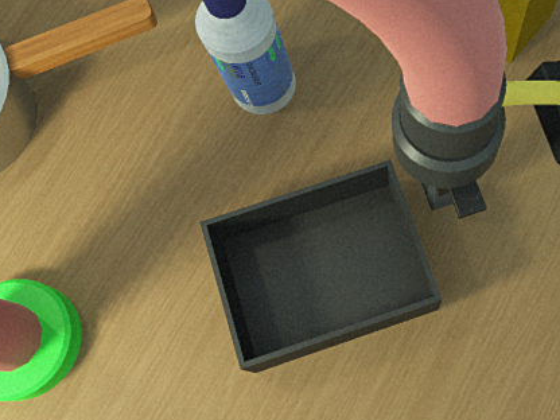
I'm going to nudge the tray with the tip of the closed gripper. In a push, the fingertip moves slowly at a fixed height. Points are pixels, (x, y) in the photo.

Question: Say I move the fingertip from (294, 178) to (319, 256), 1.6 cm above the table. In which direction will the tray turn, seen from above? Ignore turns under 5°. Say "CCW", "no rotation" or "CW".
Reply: no rotation
